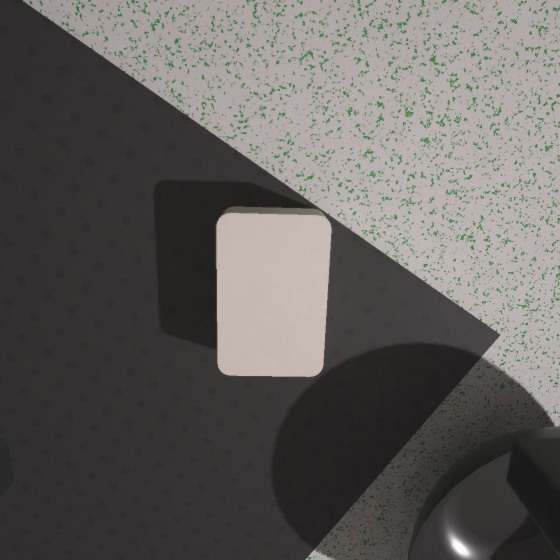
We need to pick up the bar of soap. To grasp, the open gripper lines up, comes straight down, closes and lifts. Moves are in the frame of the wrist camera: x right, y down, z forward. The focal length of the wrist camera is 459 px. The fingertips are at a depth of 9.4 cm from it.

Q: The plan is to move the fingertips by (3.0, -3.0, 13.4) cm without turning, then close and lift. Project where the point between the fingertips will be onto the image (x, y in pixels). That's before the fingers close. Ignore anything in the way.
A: (333, 293)

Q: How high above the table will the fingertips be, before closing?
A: 0.6 cm

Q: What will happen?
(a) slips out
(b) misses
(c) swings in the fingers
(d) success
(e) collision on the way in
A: e

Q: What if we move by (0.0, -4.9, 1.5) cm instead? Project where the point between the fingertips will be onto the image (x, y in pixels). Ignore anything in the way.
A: (267, 229)

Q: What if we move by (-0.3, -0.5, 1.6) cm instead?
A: (254, 413)

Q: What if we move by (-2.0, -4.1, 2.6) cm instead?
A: (191, 263)

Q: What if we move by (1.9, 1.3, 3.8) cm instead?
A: (335, 452)

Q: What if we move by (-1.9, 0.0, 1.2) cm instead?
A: (183, 438)

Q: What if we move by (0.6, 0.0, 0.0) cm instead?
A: (292, 458)
